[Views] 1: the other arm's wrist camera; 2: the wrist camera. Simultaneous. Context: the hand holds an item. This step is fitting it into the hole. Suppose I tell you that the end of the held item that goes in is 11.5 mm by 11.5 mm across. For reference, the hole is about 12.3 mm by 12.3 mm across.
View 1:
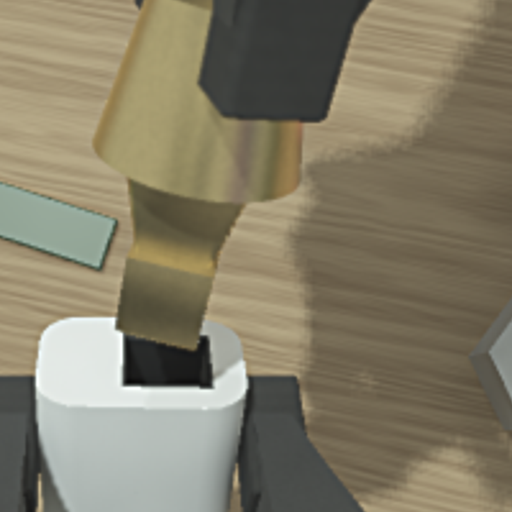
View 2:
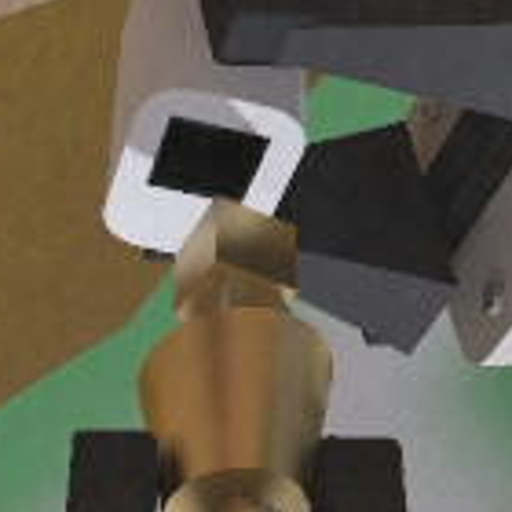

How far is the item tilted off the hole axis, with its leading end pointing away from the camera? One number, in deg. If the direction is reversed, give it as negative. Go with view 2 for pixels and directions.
7
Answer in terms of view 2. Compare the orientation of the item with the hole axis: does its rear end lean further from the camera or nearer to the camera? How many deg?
nearer, 7°
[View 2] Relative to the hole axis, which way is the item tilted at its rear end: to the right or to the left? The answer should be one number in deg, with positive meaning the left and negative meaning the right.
-1
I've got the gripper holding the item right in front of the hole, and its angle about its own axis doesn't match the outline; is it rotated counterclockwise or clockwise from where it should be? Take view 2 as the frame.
It's rotated 12° clockwise from where it should be.
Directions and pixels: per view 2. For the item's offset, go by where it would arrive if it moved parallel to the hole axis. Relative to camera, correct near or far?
Near
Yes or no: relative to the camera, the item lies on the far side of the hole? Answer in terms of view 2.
Yes
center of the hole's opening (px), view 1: (166, 359)
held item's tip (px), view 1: (161, 319)
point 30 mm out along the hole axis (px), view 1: (178, 177)
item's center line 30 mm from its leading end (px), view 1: (205, 114)
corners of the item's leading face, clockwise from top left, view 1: (132, 291), (204, 308), (193, 350), (116, 331)
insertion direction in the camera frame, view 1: [-0.01, 0.76, 0.64]
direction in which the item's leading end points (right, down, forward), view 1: [-0.13, 0.76, 0.63]
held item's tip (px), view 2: (234, 238)
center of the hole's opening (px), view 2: (207, 162)
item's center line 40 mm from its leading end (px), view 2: (234, 486)
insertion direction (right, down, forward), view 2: [0.05, -0.89, 0.46]
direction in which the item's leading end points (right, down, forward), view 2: [0.02, -0.82, 0.57]
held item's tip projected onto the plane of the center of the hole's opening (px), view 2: (236, 176)
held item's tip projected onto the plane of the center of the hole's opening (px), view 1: (158, 378)
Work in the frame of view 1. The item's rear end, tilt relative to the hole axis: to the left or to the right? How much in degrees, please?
right, 7°
